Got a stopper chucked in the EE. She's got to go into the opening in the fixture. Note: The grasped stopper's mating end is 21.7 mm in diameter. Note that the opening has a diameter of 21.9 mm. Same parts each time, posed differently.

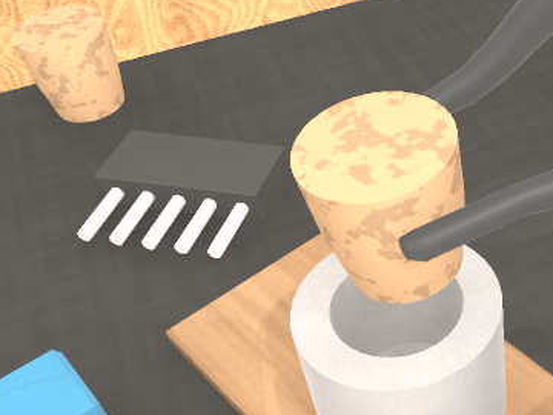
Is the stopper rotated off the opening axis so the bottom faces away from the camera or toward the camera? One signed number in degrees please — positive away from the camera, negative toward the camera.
2

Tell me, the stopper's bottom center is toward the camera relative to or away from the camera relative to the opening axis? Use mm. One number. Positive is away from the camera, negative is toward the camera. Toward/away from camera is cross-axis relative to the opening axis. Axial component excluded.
1

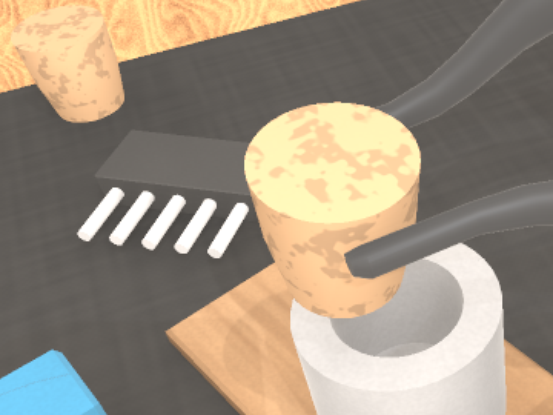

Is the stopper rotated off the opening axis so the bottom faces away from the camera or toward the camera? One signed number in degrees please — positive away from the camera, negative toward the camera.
6

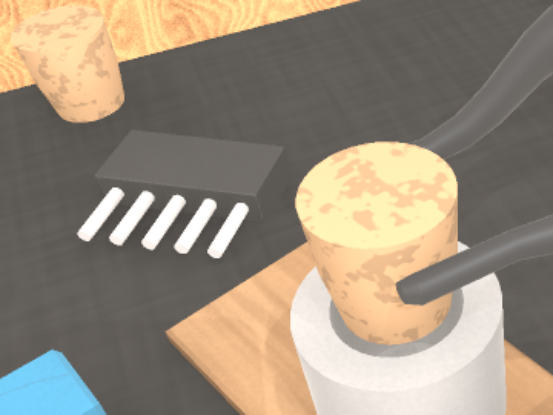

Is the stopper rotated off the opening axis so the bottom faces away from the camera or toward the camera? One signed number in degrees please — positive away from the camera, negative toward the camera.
0

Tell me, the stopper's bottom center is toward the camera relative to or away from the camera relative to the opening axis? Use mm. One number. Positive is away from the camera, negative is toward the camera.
0

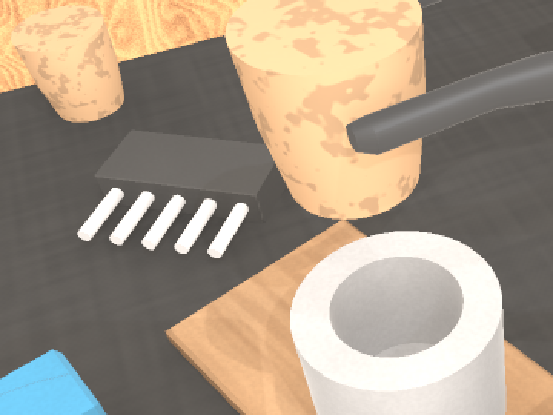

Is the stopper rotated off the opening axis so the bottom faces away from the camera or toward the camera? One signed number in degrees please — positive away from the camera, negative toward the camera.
0

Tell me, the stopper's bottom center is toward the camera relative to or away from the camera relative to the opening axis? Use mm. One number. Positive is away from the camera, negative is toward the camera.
-1

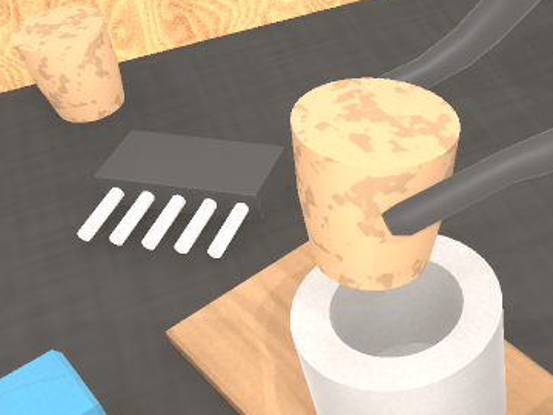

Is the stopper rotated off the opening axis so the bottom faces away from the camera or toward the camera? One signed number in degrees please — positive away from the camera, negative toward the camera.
-3

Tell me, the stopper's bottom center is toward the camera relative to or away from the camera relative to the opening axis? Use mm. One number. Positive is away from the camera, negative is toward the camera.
2

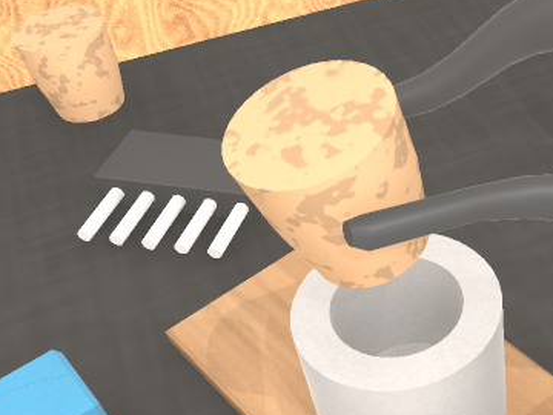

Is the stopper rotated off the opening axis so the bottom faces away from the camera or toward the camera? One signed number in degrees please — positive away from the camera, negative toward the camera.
4

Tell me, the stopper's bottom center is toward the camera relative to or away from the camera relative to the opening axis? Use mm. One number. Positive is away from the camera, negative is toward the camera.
-2
